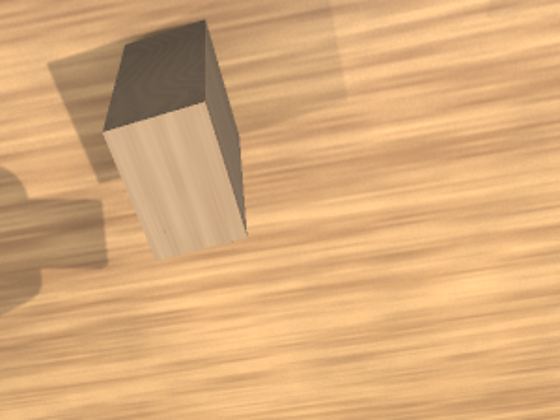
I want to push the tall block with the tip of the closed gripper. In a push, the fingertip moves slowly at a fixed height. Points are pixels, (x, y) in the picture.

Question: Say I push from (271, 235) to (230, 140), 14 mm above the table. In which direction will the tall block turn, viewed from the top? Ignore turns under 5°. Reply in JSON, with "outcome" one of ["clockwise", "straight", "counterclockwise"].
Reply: {"outcome": "counterclockwise"}
